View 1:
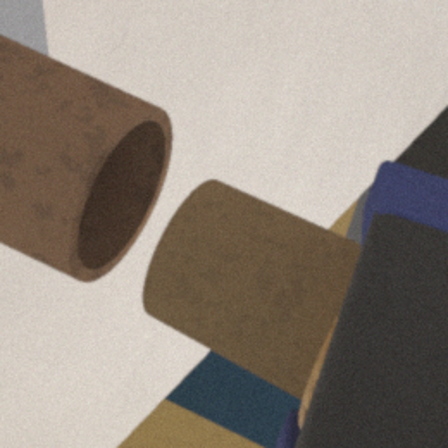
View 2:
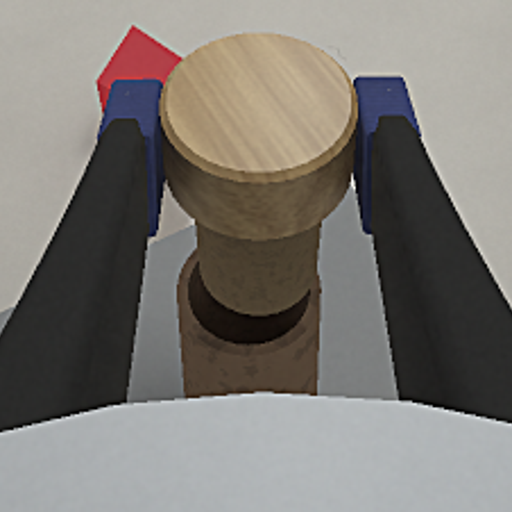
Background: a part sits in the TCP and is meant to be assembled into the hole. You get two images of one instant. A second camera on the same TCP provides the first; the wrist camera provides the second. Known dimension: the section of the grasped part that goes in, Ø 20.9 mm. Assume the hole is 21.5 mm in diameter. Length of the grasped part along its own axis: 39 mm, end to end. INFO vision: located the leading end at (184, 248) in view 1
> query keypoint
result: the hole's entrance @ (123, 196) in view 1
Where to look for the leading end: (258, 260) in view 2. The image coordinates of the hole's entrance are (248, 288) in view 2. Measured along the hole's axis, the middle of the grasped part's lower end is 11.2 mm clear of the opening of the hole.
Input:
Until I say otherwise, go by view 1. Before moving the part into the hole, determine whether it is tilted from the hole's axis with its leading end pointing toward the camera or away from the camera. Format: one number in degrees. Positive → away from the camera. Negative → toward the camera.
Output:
1
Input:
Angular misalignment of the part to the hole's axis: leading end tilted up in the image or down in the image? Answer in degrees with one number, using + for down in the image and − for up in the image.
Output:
-1
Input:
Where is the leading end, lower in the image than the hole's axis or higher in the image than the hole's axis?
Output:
lower
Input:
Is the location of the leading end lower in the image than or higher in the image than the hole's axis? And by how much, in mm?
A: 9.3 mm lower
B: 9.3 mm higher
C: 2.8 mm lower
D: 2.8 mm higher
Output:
C
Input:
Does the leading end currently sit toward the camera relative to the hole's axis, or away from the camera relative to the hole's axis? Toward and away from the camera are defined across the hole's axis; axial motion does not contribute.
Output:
toward
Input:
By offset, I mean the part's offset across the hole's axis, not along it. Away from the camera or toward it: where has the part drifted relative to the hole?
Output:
Toward it
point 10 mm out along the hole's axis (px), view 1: (189, 227)
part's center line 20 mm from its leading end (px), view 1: (319, 315)
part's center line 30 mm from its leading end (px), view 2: (258, 137)
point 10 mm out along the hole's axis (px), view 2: (248, 250)
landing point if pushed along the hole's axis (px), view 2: (258, 302)
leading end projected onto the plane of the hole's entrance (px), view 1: (109, 212)
